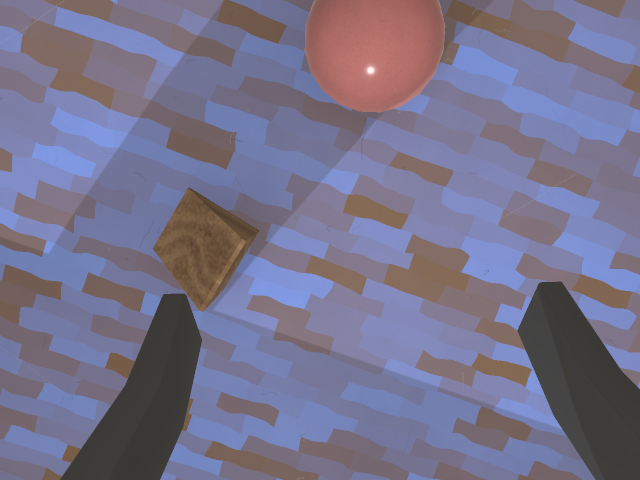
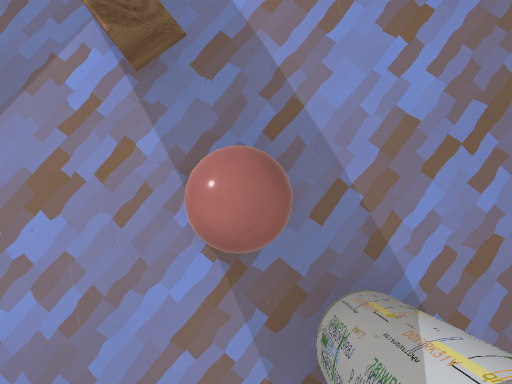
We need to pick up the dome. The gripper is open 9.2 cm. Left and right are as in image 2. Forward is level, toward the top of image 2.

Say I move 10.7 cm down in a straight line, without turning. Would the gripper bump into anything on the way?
Yes.
